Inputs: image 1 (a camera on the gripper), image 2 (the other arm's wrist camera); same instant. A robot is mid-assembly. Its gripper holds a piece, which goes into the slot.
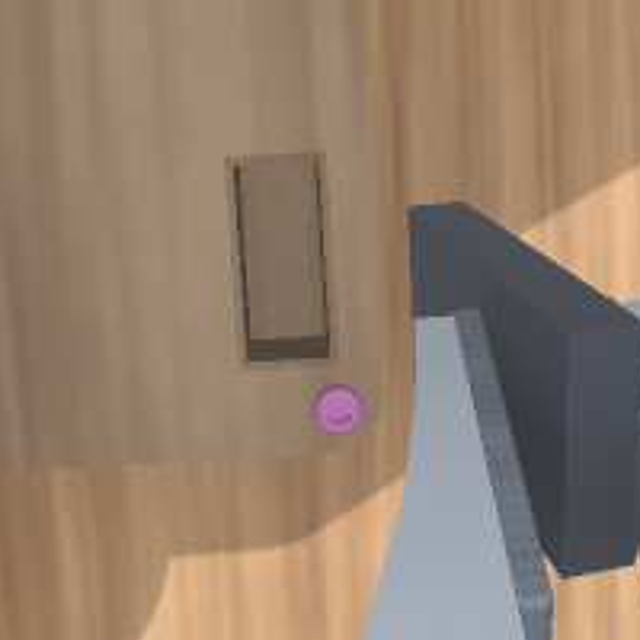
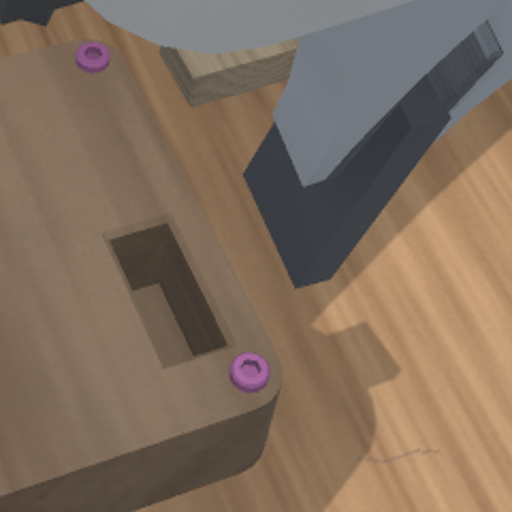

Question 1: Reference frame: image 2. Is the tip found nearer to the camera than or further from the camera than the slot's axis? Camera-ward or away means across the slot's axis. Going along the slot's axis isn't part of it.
Further
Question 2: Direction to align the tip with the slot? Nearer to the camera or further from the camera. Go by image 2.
Nearer
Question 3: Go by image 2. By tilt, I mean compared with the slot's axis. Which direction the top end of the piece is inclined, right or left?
It is inclined to the right.
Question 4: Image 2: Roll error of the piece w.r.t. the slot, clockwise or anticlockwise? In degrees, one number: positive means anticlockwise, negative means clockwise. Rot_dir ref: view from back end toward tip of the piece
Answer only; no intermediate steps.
1
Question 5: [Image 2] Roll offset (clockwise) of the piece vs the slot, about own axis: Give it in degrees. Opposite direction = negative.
-1
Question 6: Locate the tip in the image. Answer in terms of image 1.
(438, 292)
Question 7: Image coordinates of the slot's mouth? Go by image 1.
(282, 262)
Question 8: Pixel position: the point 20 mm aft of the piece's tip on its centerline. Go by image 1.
(496, 350)
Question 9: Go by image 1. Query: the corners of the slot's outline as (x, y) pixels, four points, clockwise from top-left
(232, 165), (318, 159), (330, 358), (246, 364)
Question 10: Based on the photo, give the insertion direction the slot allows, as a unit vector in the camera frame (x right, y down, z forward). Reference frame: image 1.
[-0.06, -0.09, 0.99]
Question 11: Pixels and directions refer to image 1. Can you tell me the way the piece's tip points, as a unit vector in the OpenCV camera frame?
[-0.20, -0.24, 0.95]
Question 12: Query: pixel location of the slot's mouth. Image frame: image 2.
(167, 287)
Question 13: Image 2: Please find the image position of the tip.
(285, 226)
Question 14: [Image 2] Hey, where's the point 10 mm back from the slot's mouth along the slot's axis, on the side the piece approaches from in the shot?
(173, 250)
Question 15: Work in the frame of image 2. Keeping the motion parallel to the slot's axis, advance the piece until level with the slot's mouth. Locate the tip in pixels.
(274, 274)
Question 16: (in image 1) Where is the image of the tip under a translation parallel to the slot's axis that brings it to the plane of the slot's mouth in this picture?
(424, 280)
